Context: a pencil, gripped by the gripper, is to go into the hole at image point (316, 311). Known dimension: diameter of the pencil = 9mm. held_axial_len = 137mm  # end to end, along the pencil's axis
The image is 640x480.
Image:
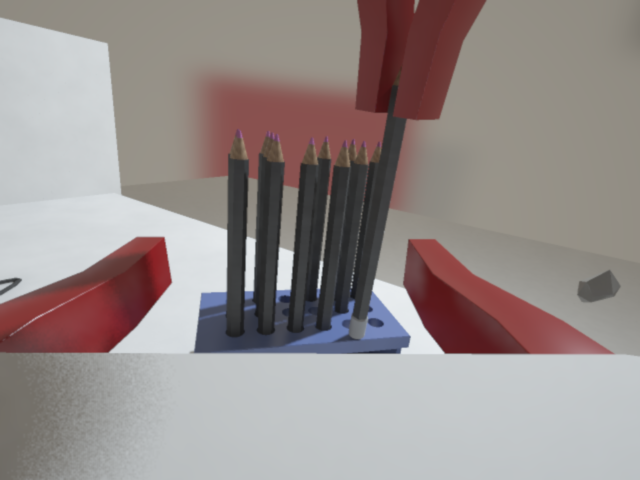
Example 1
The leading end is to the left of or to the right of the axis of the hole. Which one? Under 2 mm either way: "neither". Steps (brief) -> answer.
Leading end at (356, 334), hole at (316, 311)
Gap along the axis ≈ 1.6 mm
Pushed straight in, it lands at (355, 337)
Its miss has a component of 42.6 px to the right
Scale that way ≈ 1.72 px/mm
Offset = 42.6 / 1.72 = 24.8 mm
=> right
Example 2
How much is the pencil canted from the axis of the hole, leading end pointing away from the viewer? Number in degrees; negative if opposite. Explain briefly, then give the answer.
If it were straight, the pencil would be seen about 57° from end-on
It's seen about 50° from end-on
Its top leans 57 - 50 = 7° toward the viewer, so its leading end points away from the viewer
=> 7
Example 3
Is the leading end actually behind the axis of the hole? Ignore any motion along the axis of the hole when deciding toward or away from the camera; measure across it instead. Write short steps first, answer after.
Leading end at (356, 334), hole at (316, 311)
Gap along the axis ≈ 1.6 mm
Pushed straight in, it lands at (355, 337)
Its miss has a component of 19.9 px toward the viewer
Scale that way ≈ 0.94 px/mm
Offset = 19.9 / 0.94 = 21.2 mm
=> no
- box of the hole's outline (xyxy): [308, 306, 324, 315]
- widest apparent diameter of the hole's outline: 16 px
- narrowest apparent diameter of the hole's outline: 8 px
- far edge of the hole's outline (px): (317, 306)
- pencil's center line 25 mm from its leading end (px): (363, 297)
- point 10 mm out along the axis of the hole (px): (317, 296)
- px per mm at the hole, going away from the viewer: 0.8
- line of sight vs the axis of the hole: 59°
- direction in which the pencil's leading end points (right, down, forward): [-0.10, 0.89, 0.44]
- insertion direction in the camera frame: [-0.10, 0.94, 0.32]
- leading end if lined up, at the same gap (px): (316, 308)
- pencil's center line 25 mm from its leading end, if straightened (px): (362, 294)
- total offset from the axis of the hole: 32.6 mm
